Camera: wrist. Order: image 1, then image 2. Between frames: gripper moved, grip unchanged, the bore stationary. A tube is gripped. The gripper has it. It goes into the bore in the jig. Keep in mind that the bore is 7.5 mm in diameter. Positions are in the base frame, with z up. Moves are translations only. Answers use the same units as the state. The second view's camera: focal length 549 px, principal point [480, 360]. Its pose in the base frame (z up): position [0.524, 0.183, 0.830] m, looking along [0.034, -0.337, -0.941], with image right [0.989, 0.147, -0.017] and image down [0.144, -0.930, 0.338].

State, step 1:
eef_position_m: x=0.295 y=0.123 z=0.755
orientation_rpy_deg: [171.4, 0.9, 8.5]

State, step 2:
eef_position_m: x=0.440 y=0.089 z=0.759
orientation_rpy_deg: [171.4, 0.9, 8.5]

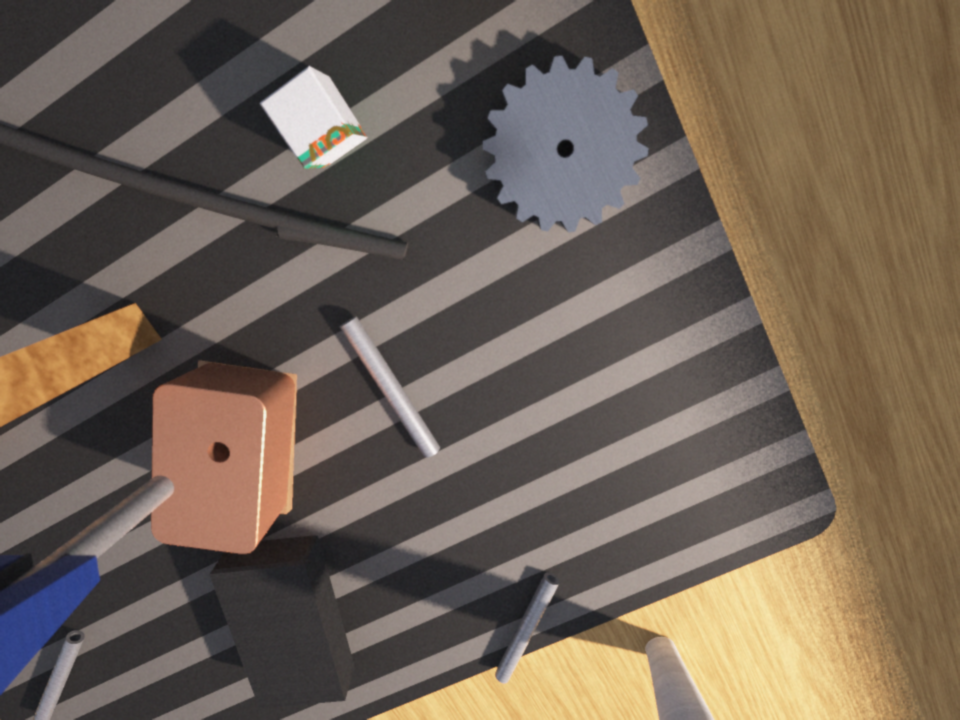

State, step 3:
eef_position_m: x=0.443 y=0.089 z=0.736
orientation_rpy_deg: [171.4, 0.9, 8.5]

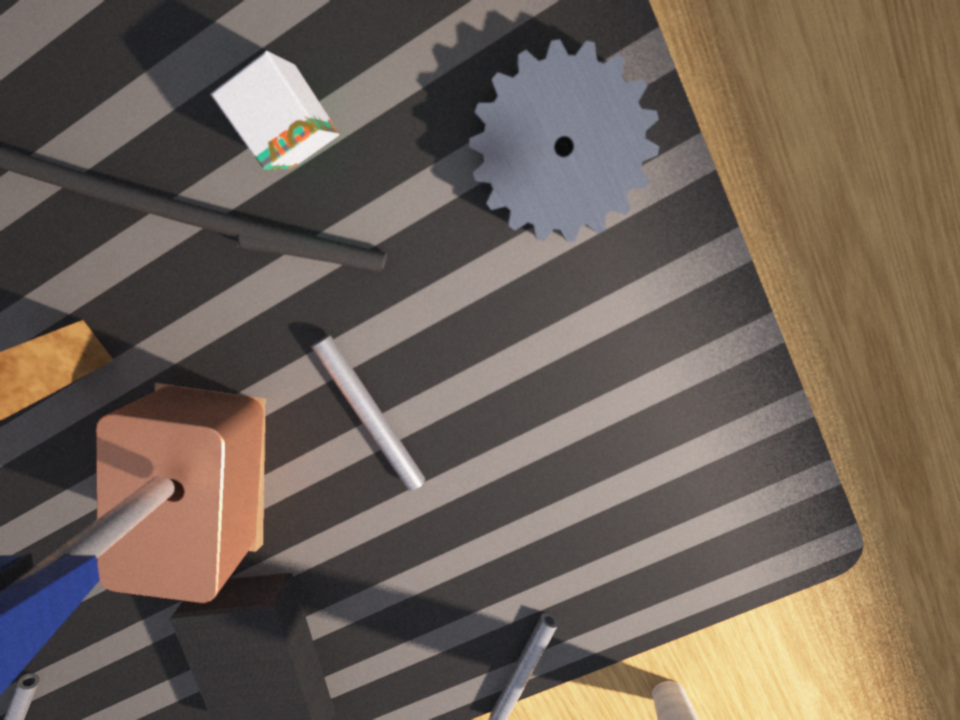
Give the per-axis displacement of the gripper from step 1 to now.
x=0.148 y=-0.034 z=-0.019
